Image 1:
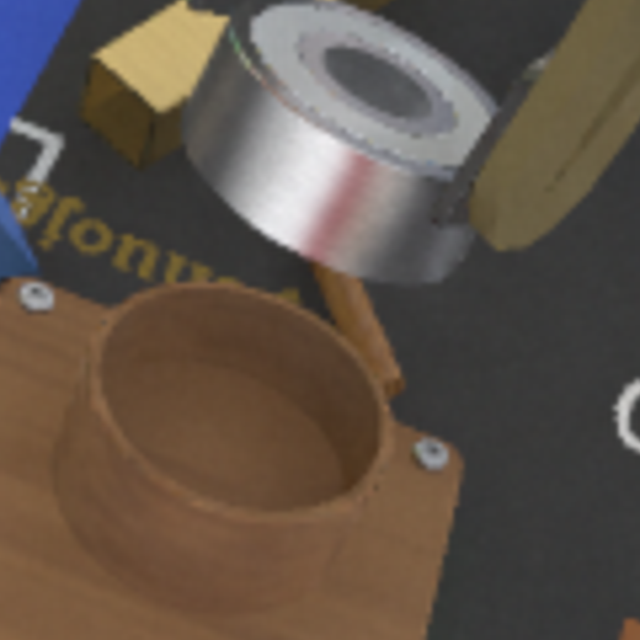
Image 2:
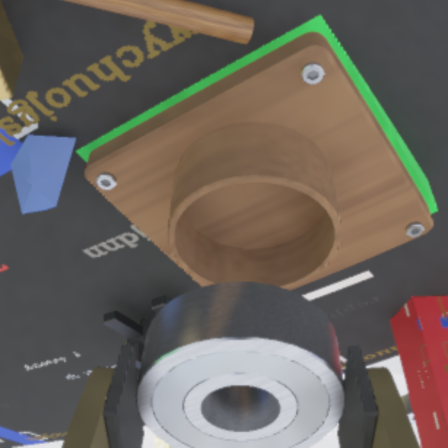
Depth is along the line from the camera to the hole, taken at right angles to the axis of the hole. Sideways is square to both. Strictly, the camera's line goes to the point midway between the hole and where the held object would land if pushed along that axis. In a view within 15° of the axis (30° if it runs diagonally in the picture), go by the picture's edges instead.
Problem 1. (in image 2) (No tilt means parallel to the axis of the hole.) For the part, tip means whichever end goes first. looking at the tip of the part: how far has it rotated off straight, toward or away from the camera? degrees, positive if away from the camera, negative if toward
+11.9°
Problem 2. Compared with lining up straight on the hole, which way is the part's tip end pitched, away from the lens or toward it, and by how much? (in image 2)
Away from the lens, 11.9°
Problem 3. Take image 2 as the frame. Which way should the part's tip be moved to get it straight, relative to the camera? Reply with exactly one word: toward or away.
toward
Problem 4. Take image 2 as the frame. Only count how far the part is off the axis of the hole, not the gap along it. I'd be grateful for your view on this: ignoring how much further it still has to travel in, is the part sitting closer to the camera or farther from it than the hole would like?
closer
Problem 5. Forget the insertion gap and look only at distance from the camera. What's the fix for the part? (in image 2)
Move it away from the camera.
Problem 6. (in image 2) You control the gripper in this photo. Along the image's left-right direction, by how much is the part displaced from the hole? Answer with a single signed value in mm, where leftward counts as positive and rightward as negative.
+3.1 mm
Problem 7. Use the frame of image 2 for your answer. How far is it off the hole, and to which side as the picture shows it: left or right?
3.1 mm to the left
